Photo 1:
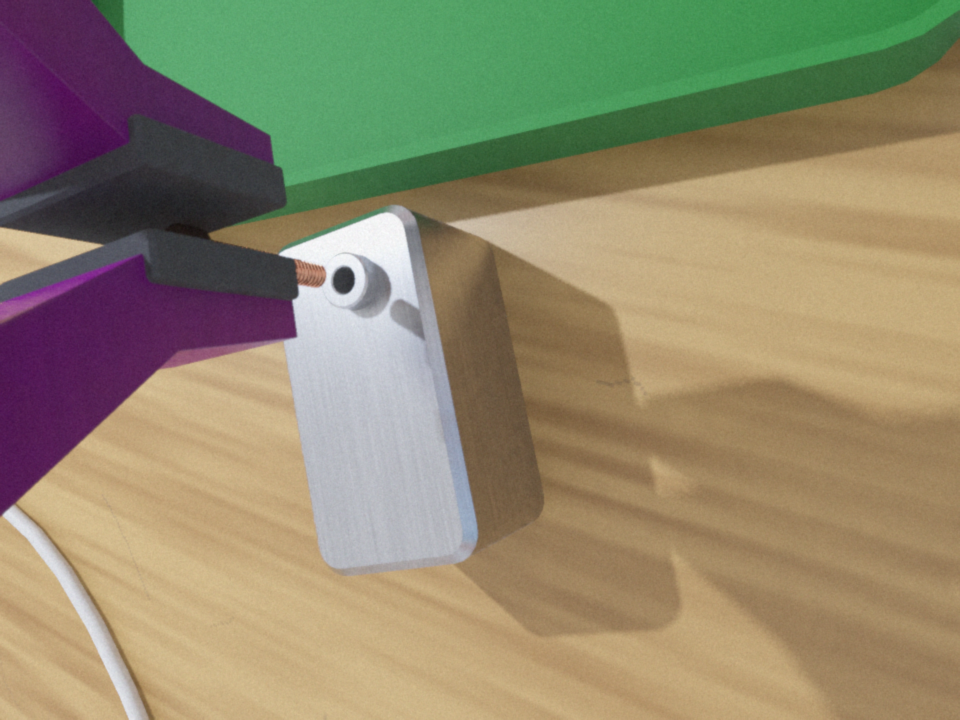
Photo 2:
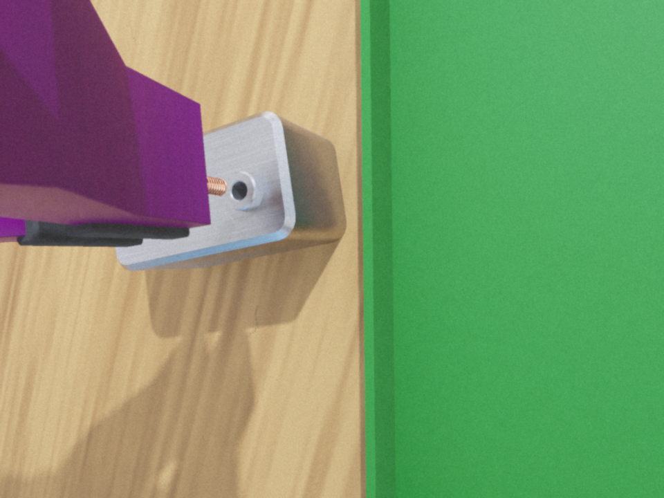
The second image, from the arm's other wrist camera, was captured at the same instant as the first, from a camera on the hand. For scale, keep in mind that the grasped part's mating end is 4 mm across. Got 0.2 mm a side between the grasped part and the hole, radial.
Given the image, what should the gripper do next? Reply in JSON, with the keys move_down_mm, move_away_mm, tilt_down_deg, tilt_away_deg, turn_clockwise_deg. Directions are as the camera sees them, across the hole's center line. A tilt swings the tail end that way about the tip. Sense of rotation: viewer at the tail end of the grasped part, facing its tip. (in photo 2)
{"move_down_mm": -0.1, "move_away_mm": -0.1, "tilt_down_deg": 0, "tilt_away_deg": 0, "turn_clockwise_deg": 0}
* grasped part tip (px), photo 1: (317, 275)
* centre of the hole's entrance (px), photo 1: (343, 280)
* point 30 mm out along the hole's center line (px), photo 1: (192, 252)
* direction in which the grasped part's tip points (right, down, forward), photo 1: [0.43, 0.01, 0.90]
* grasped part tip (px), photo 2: (220, 187)
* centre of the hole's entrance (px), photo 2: (238, 190)
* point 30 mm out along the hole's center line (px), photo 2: (135, 170)
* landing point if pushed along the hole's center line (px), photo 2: (238, 191)
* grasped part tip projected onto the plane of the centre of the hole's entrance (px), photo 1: (343, 280)

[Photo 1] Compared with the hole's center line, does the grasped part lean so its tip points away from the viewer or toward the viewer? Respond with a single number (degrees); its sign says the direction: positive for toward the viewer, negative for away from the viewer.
0
